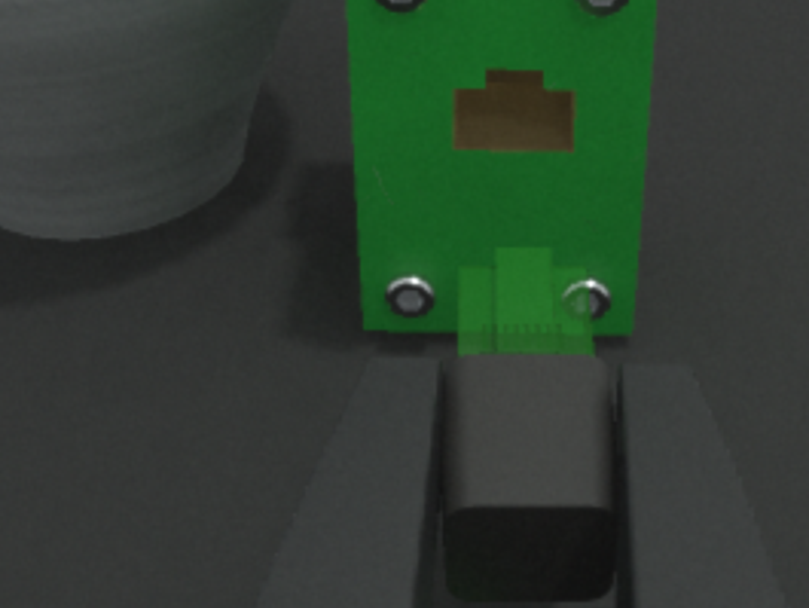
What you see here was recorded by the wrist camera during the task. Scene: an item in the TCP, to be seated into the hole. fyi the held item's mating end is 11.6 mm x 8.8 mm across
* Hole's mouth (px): [514, 120]
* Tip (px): [522, 292]
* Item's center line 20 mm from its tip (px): [527, 442]
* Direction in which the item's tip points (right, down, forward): [-0.01, -0.72, 0.70]
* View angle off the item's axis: 38°
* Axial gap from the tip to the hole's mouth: 23 mm
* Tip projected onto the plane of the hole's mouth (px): [523, 164]
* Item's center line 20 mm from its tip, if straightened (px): [520, 435]
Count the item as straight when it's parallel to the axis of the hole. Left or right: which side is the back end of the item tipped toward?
Right
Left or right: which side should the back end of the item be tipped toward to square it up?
Left
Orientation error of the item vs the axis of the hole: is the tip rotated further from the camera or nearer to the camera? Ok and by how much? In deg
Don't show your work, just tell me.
2° nearer
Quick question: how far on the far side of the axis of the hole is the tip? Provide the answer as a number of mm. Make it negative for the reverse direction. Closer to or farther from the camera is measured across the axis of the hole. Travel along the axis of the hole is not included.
+5
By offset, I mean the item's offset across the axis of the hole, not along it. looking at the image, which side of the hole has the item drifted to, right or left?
right
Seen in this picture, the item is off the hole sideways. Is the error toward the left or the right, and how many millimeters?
Toward the right, 1 mm
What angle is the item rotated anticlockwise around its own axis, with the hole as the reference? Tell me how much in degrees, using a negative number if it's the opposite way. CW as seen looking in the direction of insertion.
0
